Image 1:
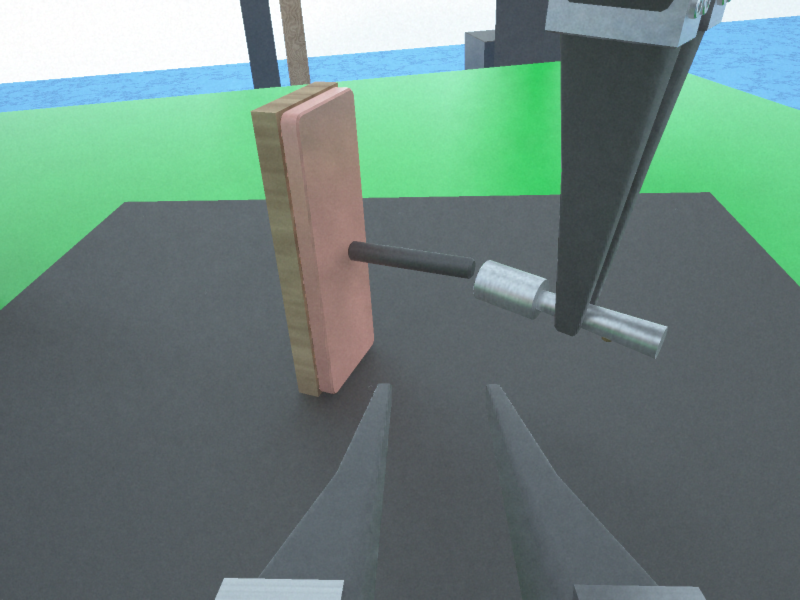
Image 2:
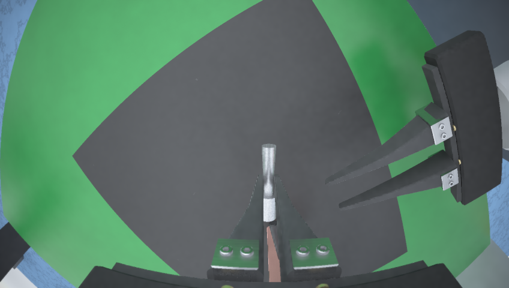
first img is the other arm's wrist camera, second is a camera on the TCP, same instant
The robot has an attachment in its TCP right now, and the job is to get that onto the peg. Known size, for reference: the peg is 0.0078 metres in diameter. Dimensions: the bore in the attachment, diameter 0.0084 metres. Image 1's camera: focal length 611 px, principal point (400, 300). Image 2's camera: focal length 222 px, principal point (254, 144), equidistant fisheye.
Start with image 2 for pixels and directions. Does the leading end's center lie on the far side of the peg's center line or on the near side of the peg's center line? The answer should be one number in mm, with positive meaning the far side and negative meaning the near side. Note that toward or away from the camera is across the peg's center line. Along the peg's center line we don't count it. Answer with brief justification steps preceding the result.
Image 2: leading end at (267, 216), peg at (272, 222)
Image 1: leading end at (483, 279), peg at (473, 268)
Let g be the gap along the axis, d the offset away from image 2's camera, and s the offset to the right in image 2
s ≈ -3.1 mm
In image 2 it looks 6.3 mm out along the axis: 0.76 g + 0.65 d + 0.01 s = 6.3
In image 1 it looks 3.3 mm across the axis (down is positive): 0.8 d + 0.6 s = 3.3
Solving: g = 2.8 mm, d = 6.4 mm
=> 6.4
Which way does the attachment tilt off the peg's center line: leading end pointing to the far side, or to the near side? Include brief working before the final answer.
Leading end at (267, 216)
50 mm back along its center line: (268, 164)
If it were straight, that would be at (254, 167)
The difference has a component of 1.2 px to the far side
At about 0.55 px/mm, that's 1.2 / 0.55 = 2.2 mm
Its back end leans asin(2.2 / 50) = 3° that way, so its leading end points to the near side
=> near side
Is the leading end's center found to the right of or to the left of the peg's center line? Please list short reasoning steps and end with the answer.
Leading end at (267, 216), peg at (272, 222)
Gap along the axis ≈ 2.9 mm
Pushed straight on, it lands at (268, 219)
Its miss has a component of 3.6 px left
Scale that way ≈ 1.15 px/mm
Offset = 3.6 / 1.15 = 3.1 mm
=> left
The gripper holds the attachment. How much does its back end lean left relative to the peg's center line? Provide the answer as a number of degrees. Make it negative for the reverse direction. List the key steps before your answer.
Leading end at (267, 216)
50 mm back along its center line: (268, 164)
If it were straight, that would be at (254, 167)
The difference has a component of 14.7 px right
At about 1.29 px/mm, that's 14.7 / 1.29 = 11.4 mm
Its back end leans asin(11.4 / 50) = 13° that way, so its leading end points left
=> -13
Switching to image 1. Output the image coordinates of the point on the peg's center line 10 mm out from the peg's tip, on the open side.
(500, 272)
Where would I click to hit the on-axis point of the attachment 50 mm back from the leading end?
(615, 326)
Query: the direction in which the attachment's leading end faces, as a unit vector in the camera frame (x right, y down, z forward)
[-0.82, -0.33, 0.47]
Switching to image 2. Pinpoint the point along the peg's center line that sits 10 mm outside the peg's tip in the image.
(270, 214)
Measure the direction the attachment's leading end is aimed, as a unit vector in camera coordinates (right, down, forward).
[0.01, 0.96, 0.28]
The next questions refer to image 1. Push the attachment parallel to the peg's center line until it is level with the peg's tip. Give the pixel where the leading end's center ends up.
(475, 278)
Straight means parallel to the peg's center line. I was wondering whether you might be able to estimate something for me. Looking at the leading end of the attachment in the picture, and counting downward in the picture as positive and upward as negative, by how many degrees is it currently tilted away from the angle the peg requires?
-10°
